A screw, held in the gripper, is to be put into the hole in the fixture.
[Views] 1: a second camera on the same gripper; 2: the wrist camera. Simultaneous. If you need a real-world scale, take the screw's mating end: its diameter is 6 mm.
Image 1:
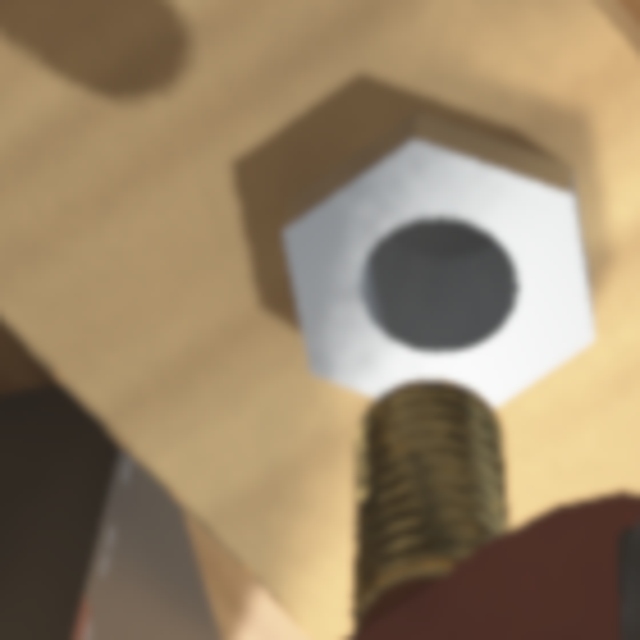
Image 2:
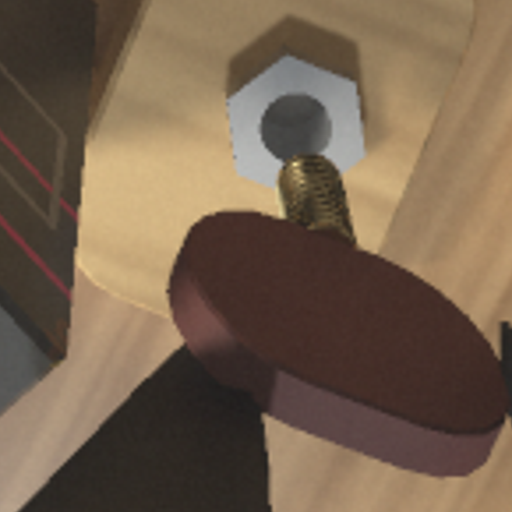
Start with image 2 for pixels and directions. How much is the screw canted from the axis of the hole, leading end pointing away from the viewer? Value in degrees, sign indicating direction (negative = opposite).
-4
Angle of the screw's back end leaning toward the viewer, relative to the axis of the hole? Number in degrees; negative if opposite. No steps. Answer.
-4
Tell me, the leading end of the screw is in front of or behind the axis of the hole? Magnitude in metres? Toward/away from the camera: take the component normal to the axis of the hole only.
0.0000 m
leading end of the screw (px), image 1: (429, 435)
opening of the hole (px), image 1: (439, 286)
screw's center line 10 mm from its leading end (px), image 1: (434, 623)
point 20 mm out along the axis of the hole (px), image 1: (418, 615)
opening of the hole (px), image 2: (296, 128)
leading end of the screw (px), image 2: (308, 182)
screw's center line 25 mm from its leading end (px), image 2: (349, 389)
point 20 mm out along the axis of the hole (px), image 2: (323, 246)
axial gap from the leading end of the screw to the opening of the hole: 0.0100 m
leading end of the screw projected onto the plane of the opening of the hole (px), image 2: (296, 128)
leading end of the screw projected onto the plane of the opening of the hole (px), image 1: (439, 286)
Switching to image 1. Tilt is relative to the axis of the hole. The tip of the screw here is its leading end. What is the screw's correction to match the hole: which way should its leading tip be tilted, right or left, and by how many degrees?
Right, 3 degrees
